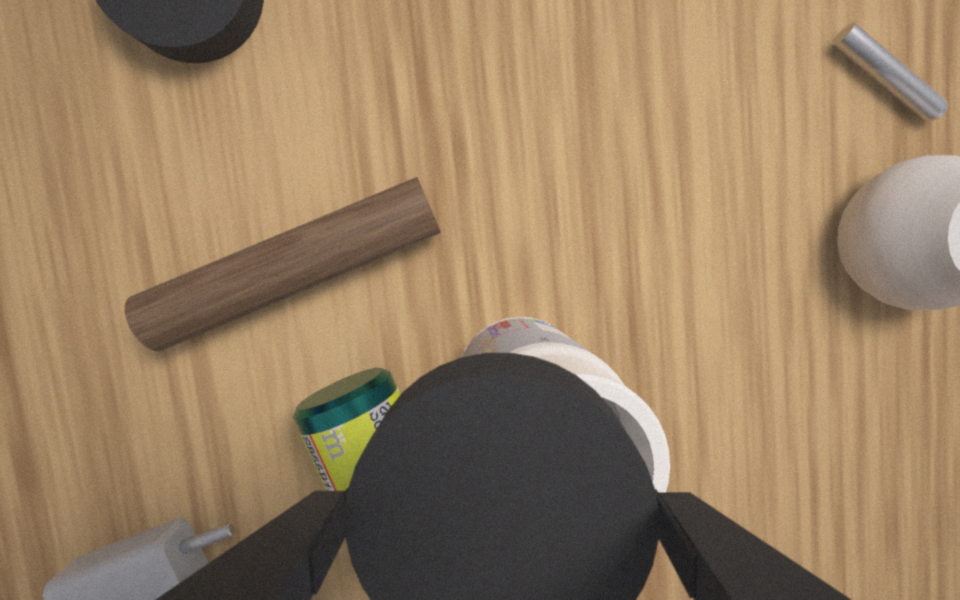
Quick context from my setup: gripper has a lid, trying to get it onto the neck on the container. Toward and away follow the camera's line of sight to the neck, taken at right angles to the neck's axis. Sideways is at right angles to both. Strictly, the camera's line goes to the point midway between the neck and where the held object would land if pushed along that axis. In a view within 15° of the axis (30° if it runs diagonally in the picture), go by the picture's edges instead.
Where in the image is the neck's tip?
(574, 473)
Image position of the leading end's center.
(499, 481)
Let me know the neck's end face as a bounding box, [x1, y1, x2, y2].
[477, 379, 667, 564]
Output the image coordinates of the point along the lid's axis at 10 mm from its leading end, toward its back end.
(500, 513)
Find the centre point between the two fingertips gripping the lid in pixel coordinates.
(500, 505)
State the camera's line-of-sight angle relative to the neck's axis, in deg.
28 degrees
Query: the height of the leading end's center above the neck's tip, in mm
15.8 mm
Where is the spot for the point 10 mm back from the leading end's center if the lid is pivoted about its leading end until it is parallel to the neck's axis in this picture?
(507, 511)
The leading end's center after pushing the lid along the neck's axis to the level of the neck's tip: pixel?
(491, 445)
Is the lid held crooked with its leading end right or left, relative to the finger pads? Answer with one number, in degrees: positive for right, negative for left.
0
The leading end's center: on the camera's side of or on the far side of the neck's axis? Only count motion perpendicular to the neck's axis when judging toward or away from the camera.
camera's side
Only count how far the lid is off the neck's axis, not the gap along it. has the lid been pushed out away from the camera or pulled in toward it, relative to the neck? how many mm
pulled in toward the camera, 12.5 mm
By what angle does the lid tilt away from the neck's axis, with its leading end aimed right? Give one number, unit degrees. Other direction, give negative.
6
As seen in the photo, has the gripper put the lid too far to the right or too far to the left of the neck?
It has put it too far to the left.
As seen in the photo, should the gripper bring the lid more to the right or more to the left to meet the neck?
It should bring it more to the right.
